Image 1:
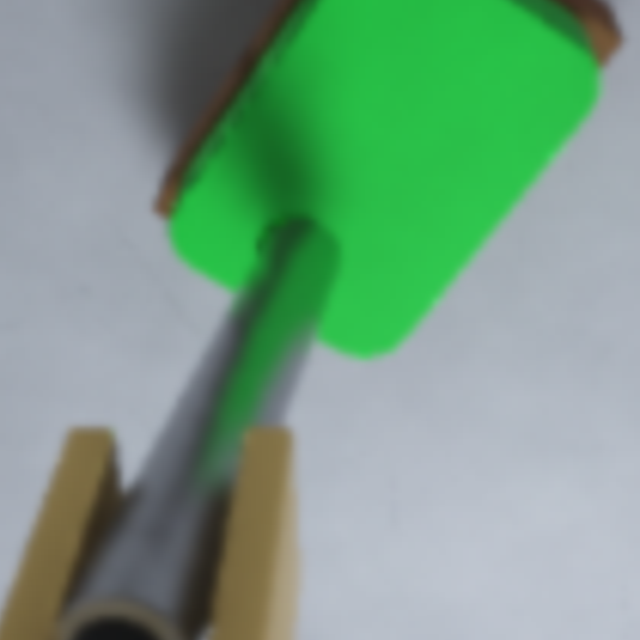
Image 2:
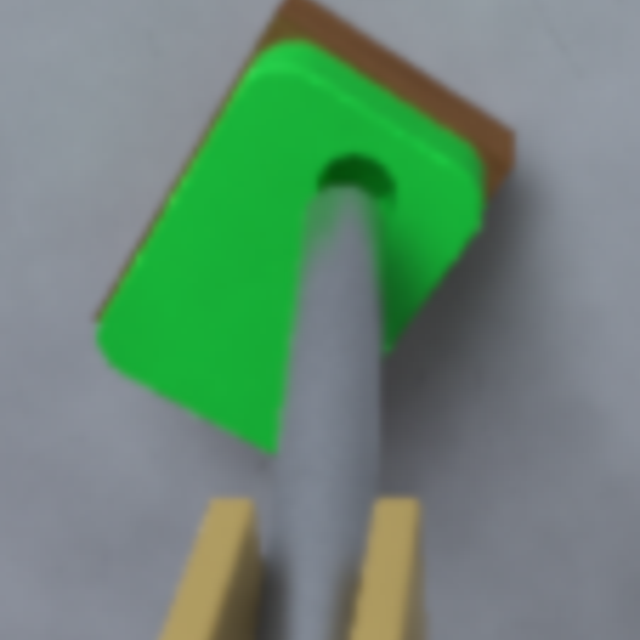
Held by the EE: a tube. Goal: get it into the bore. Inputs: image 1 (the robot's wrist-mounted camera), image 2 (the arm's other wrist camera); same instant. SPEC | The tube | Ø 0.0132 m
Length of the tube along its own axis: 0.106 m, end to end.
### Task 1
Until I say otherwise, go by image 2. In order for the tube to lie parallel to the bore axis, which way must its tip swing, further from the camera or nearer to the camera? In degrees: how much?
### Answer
further, 7°
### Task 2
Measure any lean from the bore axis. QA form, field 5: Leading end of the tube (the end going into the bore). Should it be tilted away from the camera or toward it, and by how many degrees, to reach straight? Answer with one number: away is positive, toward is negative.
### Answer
7°
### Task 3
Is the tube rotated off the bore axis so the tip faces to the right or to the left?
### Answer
left
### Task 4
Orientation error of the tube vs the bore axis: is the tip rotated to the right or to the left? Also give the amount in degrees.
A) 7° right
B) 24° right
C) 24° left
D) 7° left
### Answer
D
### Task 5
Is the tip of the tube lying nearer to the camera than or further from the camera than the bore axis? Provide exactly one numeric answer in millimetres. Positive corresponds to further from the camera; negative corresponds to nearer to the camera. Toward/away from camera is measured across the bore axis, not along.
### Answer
2.8
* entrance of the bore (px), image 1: [297, 251]
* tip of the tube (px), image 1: [302, 256]
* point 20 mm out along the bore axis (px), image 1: [287, 314]
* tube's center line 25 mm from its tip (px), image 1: [275, 315]
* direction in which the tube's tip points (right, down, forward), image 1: [0.08, -0.33, 0.94]
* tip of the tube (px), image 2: [344, 220]
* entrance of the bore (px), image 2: [356, 192]
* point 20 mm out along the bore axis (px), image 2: [340, 242]
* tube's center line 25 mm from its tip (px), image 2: [337, 311]
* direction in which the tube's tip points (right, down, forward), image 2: [-0.08, -0.62, 0.78]
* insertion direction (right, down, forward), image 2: [0.00, -0.48, 0.87]
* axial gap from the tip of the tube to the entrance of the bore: 6.2 mm
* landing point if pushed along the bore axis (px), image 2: [348, 205]
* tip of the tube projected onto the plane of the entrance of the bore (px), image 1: [305, 238]
